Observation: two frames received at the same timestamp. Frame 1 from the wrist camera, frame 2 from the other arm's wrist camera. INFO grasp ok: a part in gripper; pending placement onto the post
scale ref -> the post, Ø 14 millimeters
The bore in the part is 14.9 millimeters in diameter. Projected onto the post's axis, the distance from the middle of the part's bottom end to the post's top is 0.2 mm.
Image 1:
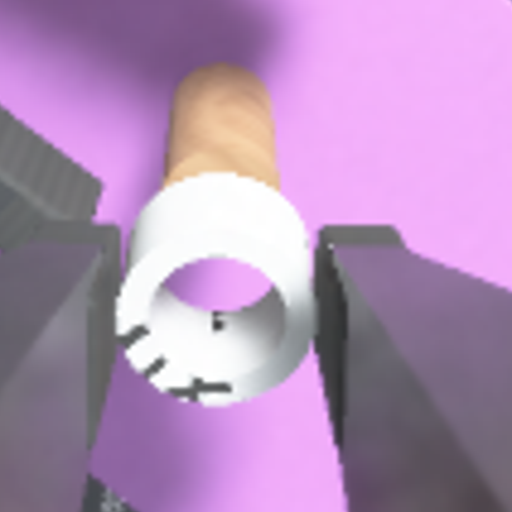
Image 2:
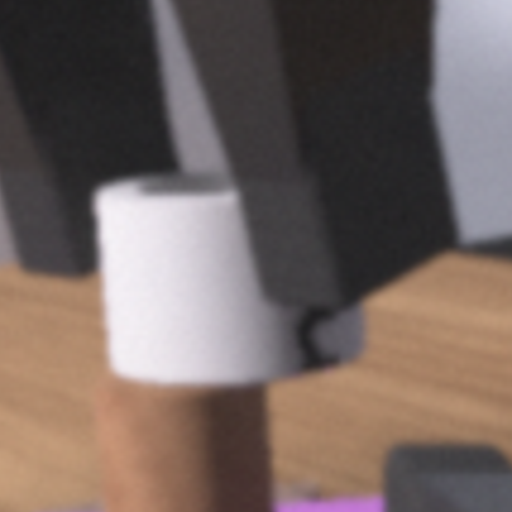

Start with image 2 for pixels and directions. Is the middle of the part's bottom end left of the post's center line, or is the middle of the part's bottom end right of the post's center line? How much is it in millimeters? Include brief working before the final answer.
Leading end at (239, 357), post at (179, 374)
Gap along the axis ≈ 0.2 mm
Pushed straight on, it lands at (239, 359)
Its miss has a component of 60.7 px right
Scale that way ≈ 12.16 px/mm
Offset = 60.7 / 12.16 = 5.0 mm
Answer: 5.0 mm right
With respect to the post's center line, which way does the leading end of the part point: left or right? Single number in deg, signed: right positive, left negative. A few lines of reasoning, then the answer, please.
Leading end at (239, 357)
10 mm back along its center line: (230, 238)
If it were straight, that would be at (230, 238)
The difference has a component of 0.3 px right
At about 12.13 px/mm, that's 0.3 / 12.13 = 0.0 mm
Its tail end leans asin(0.0 / 10) = 0° that way
Answer: 0
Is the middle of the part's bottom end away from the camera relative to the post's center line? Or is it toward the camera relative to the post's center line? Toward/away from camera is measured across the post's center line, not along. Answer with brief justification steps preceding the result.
Image 2: leading end at (239, 357), post at (179, 374)
Image 1: leading end at (218, 255), post at (220, 205)
Let g be the gap along the axis, d the offset away from image 2's camera, and s the offset to the right in image 2
s ≈ 5.0 mm
In image 2 it looks 1.1 mm out along the axis: 0.98 g + 0.22 d = 1.1
In image 1 it looks -0.2 mm across the axis (right is positive): 0.74 d - 0.67 s = -0.2
Solving: g = 0.2 mm, d = 4.3 mm
Answer: away
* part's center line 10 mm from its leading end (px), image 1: (217, 297)
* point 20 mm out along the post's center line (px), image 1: (220, 288)
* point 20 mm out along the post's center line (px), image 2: (159, 129)
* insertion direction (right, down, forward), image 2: [0.08, 0.99, 0.15]
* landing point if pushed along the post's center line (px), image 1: (218, 255)
